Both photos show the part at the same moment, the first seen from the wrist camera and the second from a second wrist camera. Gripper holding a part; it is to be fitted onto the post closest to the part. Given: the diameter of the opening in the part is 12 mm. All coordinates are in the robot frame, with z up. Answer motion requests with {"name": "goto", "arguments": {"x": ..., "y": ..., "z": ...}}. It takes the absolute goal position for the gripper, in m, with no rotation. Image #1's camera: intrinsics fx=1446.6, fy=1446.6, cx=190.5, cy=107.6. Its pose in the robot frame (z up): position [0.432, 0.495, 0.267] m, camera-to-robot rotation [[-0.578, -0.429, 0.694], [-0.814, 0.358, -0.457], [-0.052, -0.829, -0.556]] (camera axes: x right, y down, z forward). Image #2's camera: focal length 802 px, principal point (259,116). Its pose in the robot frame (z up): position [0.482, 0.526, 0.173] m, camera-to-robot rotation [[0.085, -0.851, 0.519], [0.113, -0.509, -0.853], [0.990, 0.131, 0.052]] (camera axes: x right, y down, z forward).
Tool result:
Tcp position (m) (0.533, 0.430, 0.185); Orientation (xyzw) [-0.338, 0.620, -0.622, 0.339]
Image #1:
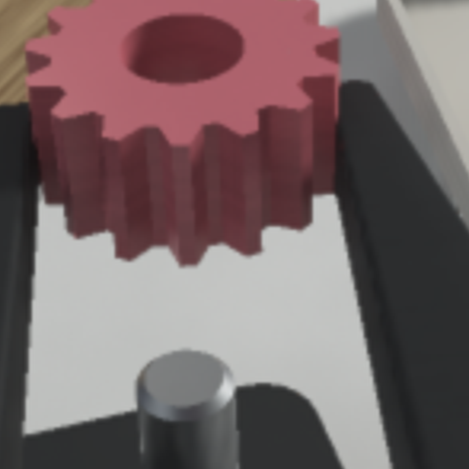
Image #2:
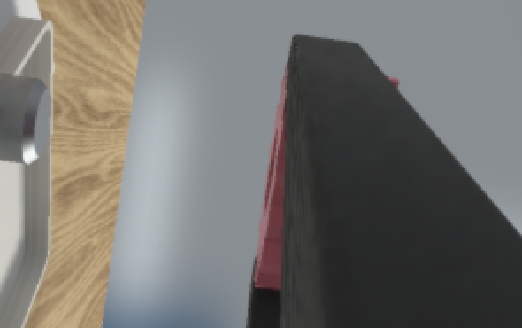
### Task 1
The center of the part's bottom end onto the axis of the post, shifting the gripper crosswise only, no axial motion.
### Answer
{"name": "goto", "arguments": {"x": 0.535, "y": 0.431, "z": 0.185}}
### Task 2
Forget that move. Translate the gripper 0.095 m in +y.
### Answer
{"name": "goto", "arguments": {"x": 0.533, "y": 0.525, "z": 0.185}}
